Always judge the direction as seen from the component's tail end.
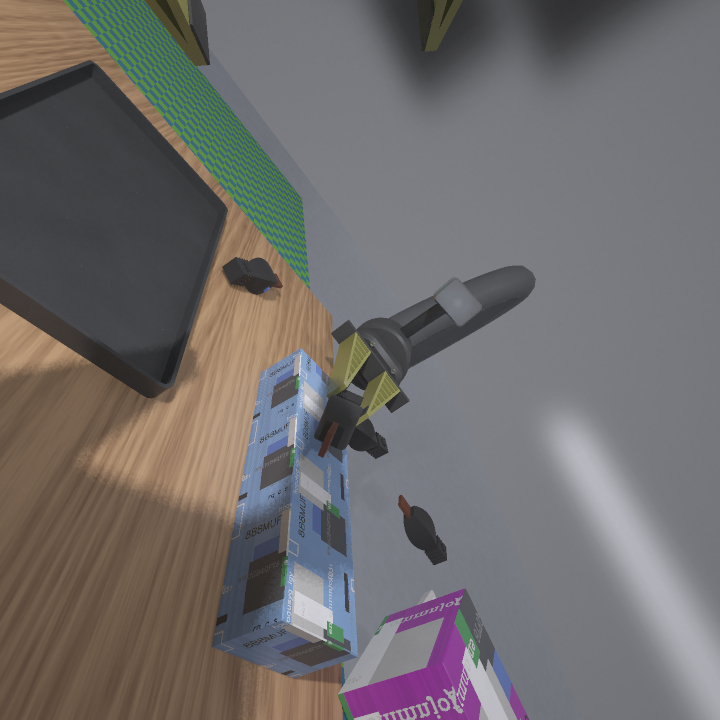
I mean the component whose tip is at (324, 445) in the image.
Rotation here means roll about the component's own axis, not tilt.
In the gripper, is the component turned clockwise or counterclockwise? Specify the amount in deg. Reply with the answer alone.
clockwise, 30 deg
